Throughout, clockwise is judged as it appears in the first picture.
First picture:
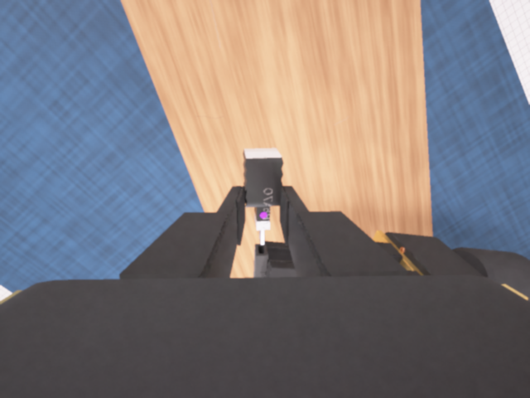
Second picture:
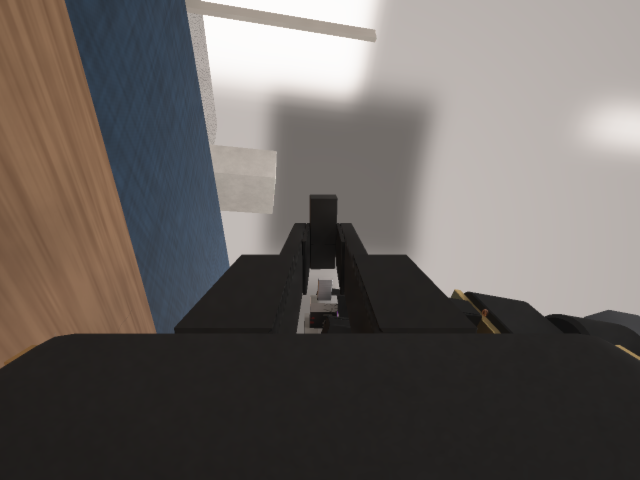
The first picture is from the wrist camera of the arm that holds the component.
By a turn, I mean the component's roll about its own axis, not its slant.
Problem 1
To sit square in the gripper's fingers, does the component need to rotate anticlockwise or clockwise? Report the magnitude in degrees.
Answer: clockwise, 6.5°
